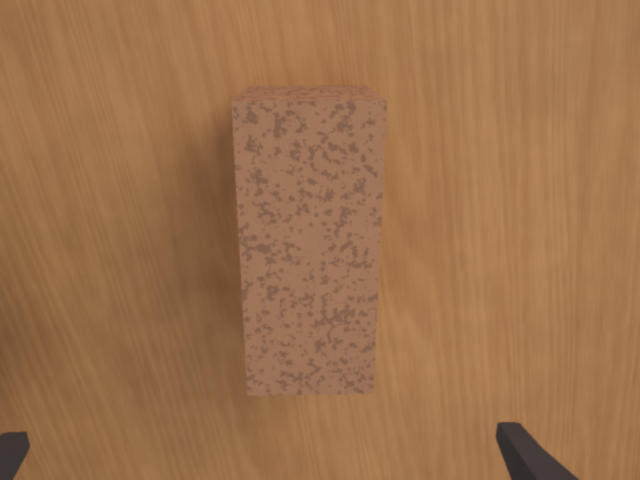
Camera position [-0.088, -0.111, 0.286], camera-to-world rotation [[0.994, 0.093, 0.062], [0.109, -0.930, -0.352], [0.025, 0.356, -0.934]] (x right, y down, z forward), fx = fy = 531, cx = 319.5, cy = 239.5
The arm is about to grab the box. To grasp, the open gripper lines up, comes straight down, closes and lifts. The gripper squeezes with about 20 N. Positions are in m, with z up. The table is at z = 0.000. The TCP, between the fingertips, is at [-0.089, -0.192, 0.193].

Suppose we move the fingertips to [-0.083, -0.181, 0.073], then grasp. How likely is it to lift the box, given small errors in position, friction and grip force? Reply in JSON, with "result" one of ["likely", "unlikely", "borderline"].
{"result": "borderline"}

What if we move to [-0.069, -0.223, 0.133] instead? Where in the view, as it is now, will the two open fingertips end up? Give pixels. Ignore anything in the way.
[181, 391] and [474, 386]

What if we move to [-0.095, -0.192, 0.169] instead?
[52, 370] and [445, 363]
